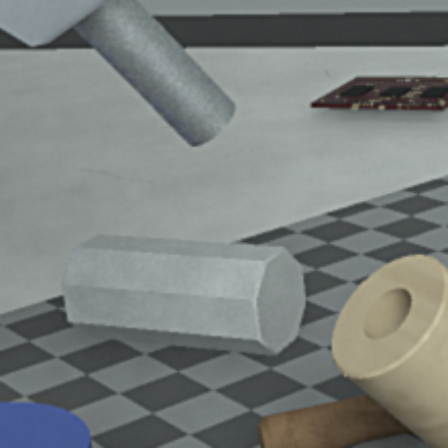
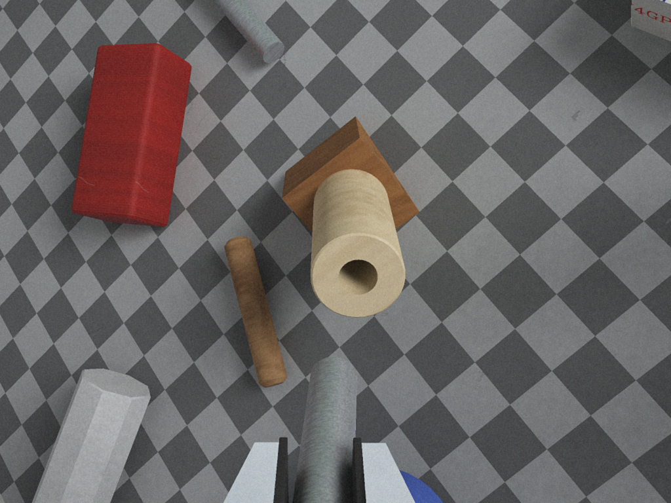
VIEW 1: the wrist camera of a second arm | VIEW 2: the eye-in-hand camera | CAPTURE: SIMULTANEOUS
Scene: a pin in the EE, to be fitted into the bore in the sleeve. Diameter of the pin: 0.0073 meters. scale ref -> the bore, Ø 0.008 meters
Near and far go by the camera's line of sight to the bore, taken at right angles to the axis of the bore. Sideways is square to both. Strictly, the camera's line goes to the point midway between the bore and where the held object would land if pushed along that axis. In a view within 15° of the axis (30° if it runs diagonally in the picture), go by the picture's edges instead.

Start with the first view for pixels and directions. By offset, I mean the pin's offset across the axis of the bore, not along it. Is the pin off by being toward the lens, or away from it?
Away from the lens, 5 mm.

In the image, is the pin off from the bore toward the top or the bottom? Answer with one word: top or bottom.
top

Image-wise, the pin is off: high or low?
High

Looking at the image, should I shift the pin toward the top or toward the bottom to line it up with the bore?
Shift it toward the bottom of the image.

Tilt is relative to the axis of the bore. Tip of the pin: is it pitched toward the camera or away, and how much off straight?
Toward, 2°

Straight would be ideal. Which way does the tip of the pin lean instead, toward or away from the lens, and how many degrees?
Toward the lens, 2°

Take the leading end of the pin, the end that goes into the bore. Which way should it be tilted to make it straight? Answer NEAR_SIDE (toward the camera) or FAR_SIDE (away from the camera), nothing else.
FAR_SIDE

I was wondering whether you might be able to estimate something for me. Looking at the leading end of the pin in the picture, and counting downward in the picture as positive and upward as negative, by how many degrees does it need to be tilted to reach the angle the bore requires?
-3°
